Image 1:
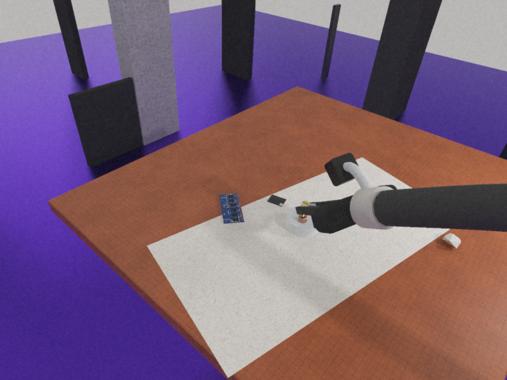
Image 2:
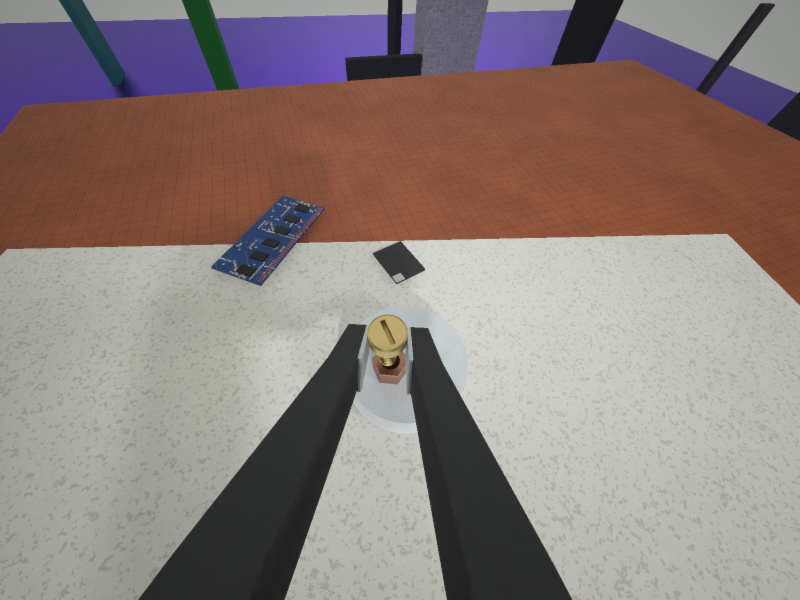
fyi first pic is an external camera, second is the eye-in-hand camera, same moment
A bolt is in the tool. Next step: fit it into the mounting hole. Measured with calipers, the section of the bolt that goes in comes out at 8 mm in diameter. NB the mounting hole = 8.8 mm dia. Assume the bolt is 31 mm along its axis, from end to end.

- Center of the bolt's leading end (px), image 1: [302, 215]
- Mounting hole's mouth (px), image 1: [303, 216]
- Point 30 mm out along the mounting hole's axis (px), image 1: [305, 203]
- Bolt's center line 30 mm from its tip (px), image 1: [305, 203]
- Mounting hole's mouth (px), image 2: [390, 360]
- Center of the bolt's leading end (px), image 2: [387, 357]
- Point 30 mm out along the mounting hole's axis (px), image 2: [392, 328]
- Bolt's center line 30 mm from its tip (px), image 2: [387, 333]
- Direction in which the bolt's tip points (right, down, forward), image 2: [-0.04, 0.50, 0.87]
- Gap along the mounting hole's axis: 2.2 mm
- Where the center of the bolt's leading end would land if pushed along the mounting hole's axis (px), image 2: [387, 359]
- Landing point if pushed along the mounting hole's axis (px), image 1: [302, 216]
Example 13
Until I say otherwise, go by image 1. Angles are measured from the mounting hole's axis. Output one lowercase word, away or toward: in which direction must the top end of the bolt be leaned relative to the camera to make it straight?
away
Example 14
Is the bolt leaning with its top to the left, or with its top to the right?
Top to the right
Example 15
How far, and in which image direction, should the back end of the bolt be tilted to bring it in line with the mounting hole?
4° to the left
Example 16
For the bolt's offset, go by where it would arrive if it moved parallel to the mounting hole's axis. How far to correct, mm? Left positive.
-1.1 mm
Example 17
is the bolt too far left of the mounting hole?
yes
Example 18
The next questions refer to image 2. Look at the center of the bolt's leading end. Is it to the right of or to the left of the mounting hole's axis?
Left
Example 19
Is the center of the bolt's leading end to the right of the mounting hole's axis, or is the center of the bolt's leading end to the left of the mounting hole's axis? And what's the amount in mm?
Left, 1.3 mm
